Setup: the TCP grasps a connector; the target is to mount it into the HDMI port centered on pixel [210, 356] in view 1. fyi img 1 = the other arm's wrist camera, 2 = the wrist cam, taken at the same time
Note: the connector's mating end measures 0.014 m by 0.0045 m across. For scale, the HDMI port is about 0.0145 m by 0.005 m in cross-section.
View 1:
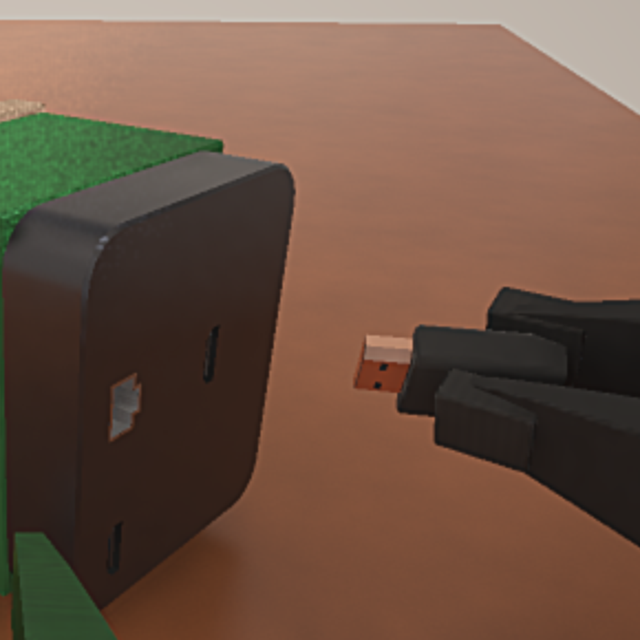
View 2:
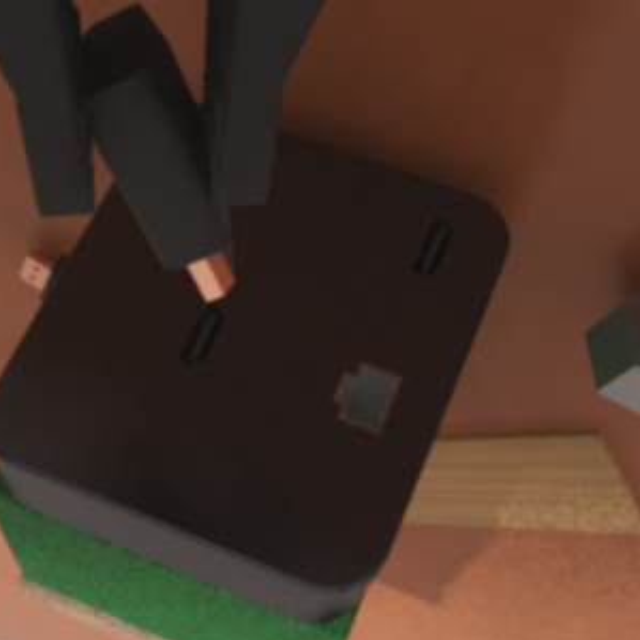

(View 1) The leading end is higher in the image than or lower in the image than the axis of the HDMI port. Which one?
Higher
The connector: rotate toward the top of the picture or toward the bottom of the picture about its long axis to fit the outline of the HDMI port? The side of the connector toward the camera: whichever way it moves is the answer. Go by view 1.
Up
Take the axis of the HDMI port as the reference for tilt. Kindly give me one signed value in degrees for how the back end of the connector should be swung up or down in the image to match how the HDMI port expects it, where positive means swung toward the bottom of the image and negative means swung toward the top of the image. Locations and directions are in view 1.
+12°
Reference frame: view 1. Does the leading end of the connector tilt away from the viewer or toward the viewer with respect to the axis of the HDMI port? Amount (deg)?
Toward, 24 degrees
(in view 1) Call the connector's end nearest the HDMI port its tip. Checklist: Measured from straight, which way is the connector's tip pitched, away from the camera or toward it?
The tip is pitched 24° toward the camera.
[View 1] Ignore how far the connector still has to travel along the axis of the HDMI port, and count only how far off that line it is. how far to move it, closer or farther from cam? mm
farther, 10.5 mm
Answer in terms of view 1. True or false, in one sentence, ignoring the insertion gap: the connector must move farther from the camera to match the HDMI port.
True, it must move farther from the camera.
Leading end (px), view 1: [358, 365]
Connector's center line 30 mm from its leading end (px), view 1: [521, 380]
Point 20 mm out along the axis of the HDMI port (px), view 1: [287, 380]
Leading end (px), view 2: [219, 265]
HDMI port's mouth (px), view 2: [203, 335]
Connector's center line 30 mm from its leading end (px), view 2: [130, 88]
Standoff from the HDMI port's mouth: 37.3 mm
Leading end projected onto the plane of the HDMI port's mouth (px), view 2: [209, 392]
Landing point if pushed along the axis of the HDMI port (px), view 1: [200, 319]
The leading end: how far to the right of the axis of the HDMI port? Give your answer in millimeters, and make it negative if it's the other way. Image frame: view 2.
2.0
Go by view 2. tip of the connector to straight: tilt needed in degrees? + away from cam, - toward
+9°
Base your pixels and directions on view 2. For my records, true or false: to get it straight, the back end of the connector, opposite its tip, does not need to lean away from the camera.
True
